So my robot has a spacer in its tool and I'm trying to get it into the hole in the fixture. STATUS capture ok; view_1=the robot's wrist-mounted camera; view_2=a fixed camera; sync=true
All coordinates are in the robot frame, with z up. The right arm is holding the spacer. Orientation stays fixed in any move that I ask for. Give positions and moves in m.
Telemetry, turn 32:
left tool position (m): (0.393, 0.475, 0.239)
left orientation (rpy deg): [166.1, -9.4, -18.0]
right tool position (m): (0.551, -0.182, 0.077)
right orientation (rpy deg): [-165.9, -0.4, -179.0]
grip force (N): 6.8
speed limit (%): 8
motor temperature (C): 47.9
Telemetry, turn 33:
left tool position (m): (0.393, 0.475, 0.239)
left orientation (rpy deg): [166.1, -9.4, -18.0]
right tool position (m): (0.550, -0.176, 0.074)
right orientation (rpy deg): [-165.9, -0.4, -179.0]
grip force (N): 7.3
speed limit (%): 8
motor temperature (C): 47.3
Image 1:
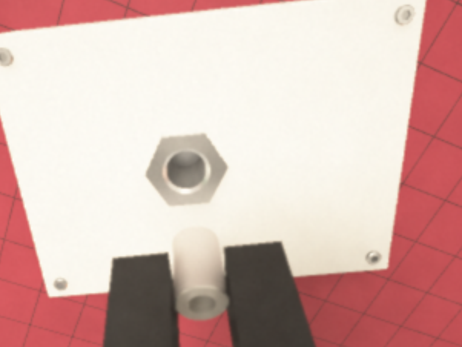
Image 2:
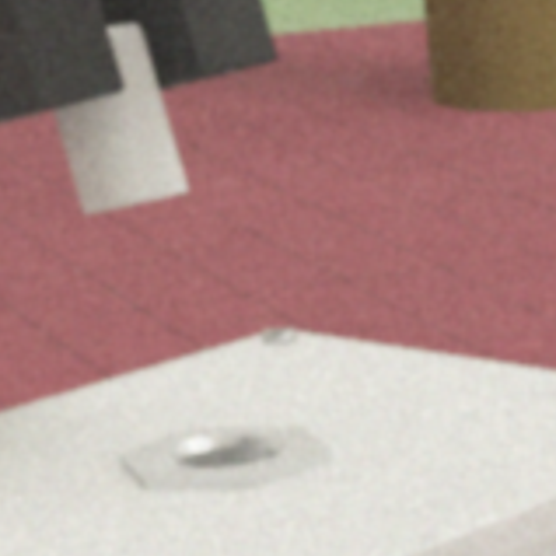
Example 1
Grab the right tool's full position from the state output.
(0.550, -0.176, 0.074)
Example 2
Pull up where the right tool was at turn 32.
(0.551, -0.182, 0.077)
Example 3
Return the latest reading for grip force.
7.3 N
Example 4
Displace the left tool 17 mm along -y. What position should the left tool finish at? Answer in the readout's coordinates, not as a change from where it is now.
(0.393, 0.458, 0.239)
